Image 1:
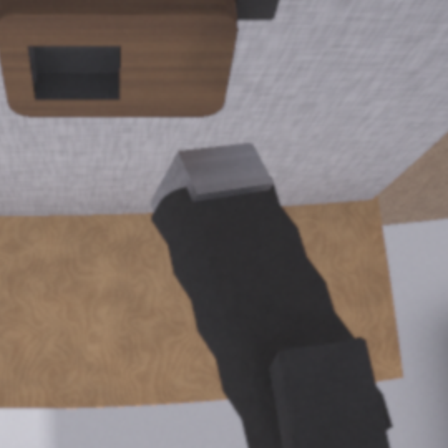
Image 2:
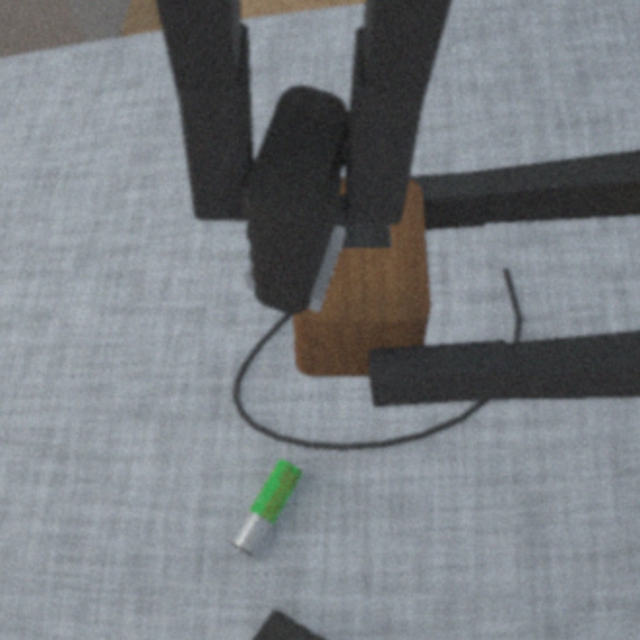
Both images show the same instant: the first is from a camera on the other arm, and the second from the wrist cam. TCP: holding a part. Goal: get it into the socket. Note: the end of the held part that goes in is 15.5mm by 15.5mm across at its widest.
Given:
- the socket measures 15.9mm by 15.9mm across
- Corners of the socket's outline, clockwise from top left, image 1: (27, 45), (120, 45), (120, 100), (34, 100)
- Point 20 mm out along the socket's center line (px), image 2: (358, 161)

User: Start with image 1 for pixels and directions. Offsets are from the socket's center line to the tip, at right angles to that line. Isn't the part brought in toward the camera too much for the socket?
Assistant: No

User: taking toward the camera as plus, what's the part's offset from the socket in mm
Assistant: -13.9 mm

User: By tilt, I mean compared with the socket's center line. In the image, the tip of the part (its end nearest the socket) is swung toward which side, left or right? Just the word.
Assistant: left
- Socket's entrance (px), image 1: (75, 74)
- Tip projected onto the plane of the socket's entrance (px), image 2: (296, 300)

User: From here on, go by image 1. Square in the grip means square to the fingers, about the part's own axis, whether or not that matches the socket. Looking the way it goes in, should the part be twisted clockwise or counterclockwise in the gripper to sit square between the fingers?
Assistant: It should be twisted counterclockwise in the gripper.

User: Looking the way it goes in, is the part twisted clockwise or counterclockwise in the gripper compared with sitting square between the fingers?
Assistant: It's twisted clockwise in the gripper.
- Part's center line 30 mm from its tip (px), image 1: (266, 314)
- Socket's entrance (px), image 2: (355, 220)
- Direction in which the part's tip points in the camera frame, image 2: [-0.02, 0.34, 0.94]

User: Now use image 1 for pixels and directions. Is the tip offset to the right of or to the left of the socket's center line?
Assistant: Right

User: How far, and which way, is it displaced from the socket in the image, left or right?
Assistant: 21.9 mm right

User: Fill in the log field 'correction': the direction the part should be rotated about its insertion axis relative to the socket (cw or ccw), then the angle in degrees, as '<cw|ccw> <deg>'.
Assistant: ccw 17

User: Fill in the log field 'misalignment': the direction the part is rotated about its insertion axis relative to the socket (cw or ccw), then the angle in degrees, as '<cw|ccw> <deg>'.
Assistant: cw 17
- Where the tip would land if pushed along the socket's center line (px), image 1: (195, 115)
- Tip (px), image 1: (199, 171)
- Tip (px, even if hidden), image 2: (295, 266)

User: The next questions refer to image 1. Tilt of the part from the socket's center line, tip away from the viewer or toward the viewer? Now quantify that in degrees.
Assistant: Away, 1°
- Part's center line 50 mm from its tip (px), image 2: (297, 166)

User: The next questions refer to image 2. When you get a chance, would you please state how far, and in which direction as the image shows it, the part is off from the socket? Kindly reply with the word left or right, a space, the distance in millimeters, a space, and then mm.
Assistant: left 12.9 mm

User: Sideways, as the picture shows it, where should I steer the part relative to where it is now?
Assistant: Further right

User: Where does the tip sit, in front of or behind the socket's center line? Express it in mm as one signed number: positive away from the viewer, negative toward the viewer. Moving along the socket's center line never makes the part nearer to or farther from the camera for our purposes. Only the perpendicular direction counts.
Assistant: -22.5

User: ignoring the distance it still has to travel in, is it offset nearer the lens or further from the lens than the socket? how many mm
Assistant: nearer the lens, 22.5 mm
